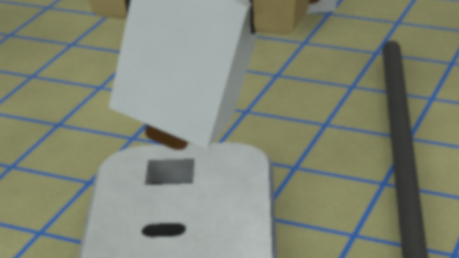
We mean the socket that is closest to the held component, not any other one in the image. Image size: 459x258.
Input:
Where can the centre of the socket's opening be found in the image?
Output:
[163, 229]
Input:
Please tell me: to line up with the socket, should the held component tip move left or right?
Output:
Left
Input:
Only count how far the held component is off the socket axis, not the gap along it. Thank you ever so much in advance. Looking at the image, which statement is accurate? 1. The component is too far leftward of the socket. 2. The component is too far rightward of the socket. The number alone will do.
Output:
2
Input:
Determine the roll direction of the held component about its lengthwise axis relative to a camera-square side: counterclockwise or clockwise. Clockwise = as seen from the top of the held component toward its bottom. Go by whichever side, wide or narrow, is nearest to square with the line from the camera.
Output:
Clockwise
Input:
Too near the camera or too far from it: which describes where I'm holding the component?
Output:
Too near the camera.
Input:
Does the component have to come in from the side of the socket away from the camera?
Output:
No
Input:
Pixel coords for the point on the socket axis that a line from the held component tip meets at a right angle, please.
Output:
[152, 138]
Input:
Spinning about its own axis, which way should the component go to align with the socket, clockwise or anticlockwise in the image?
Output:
It should go anticlockwise.
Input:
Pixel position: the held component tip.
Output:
[165, 140]
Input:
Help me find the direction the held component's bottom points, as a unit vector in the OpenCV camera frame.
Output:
[-0.27, 0.73, 0.62]
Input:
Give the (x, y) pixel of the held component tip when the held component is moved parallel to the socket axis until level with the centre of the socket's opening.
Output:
[175, 231]
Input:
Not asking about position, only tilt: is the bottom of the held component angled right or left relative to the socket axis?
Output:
Left
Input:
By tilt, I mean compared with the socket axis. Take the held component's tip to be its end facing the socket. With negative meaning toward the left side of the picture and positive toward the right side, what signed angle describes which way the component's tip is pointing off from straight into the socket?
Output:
-18°
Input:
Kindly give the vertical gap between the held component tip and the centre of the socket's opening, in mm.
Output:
21.4
